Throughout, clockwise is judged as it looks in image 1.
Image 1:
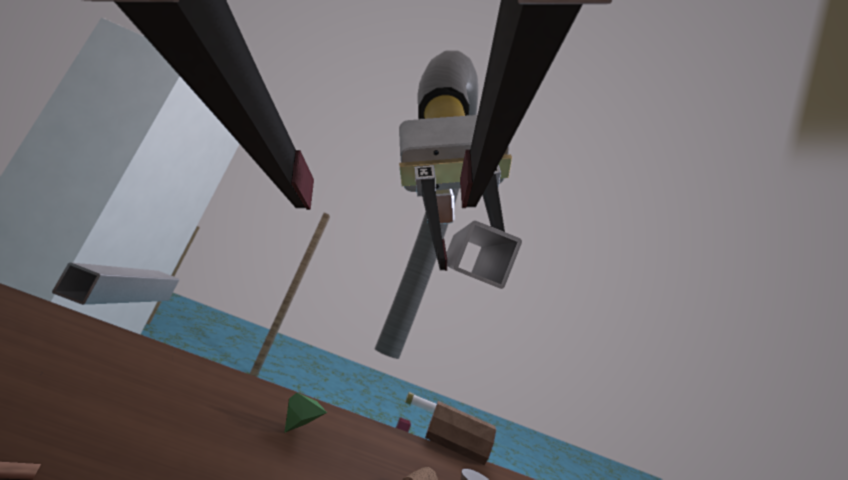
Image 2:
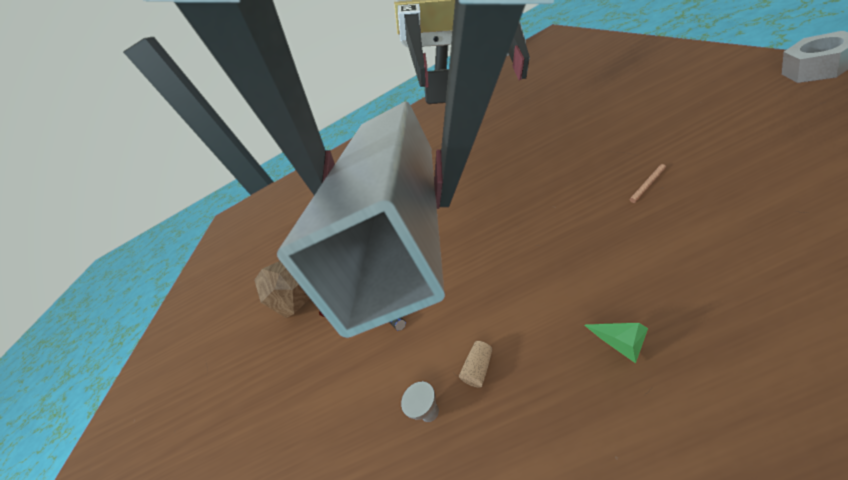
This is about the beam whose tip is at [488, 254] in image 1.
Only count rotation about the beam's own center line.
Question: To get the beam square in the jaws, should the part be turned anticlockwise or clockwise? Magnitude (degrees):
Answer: anticlockwise, 27°
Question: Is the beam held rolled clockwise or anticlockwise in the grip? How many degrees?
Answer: clockwise, 27°
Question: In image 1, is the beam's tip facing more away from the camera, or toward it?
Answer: toward
